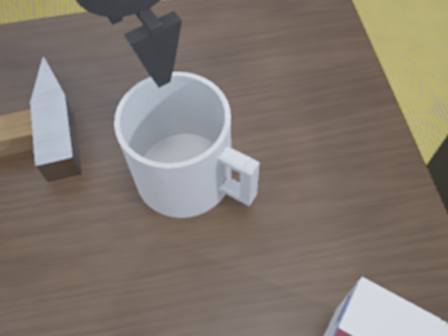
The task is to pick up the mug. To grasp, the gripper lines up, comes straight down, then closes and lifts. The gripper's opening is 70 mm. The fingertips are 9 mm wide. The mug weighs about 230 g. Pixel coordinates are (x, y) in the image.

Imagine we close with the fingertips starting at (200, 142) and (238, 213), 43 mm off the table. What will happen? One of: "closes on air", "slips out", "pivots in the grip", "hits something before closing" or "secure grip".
secure grip
